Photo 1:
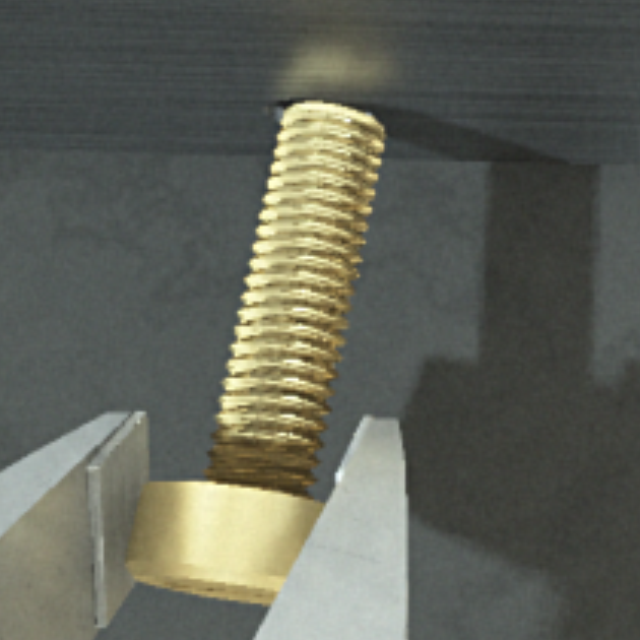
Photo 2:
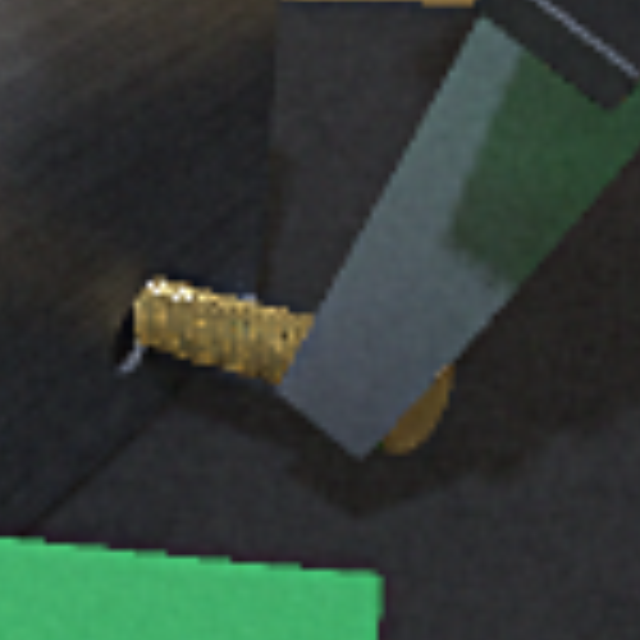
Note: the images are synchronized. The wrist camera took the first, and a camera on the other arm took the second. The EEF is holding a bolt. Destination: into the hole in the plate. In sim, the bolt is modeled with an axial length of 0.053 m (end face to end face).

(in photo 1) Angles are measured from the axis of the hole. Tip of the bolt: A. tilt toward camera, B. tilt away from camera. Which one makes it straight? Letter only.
A

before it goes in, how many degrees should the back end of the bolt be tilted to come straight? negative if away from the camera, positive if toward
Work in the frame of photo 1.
-6°

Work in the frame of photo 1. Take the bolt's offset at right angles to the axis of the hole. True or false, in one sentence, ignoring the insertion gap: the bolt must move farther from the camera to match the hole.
True, it must move farther from the camera.

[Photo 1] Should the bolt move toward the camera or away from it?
away

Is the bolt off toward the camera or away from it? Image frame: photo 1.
toward

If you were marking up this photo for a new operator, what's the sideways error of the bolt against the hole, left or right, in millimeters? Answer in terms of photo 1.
Right, 2 mm

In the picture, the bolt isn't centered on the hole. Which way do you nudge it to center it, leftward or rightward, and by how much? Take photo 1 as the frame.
Leftward, 2 mm

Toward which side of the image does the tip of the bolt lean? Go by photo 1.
Right

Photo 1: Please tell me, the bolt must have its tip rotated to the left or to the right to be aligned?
To the left.

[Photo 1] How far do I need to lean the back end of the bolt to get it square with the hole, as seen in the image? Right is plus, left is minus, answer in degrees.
7°
